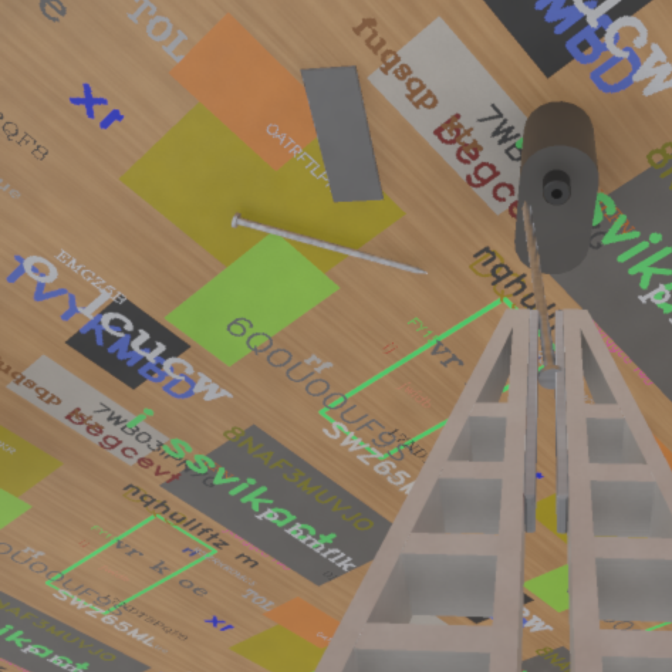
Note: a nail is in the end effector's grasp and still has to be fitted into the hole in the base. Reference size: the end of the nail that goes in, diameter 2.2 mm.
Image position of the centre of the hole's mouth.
(556, 193)
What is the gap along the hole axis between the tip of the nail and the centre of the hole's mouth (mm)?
0.2 mm
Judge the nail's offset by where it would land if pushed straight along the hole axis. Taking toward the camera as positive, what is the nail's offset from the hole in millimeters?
-2.1 mm
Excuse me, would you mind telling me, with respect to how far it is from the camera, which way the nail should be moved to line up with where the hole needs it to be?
Nearer the camera
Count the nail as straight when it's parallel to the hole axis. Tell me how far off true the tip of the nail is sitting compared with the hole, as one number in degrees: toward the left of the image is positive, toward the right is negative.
6°
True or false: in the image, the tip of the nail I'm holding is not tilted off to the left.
False
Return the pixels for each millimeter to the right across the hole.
4.2
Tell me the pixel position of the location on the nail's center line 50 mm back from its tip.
(546, 341)
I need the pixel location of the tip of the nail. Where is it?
(525, 201)
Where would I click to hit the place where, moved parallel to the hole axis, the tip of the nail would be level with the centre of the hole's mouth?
(525, 201)
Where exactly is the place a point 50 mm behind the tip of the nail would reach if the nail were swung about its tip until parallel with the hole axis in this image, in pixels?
(517, 341)
